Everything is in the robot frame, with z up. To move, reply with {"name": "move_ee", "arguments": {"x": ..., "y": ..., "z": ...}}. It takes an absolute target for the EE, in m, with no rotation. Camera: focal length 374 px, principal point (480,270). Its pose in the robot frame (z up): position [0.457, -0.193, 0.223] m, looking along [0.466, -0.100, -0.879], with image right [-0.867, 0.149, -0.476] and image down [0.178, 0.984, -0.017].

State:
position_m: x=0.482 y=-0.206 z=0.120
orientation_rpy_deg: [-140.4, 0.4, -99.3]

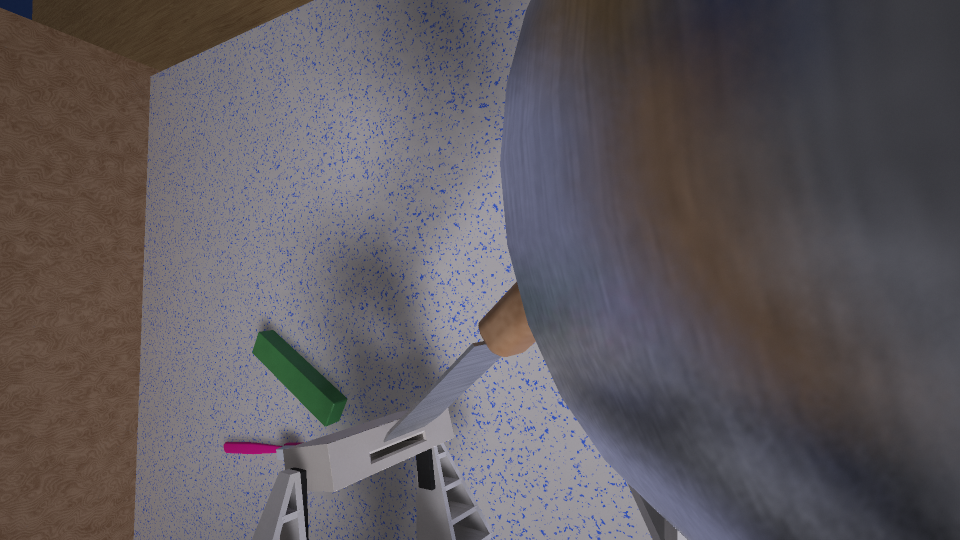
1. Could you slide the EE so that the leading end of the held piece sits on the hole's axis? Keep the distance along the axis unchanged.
{"name": "move_ee", "arguments": {"x": 0.481, "y": -0.202, "z": 0.121}}
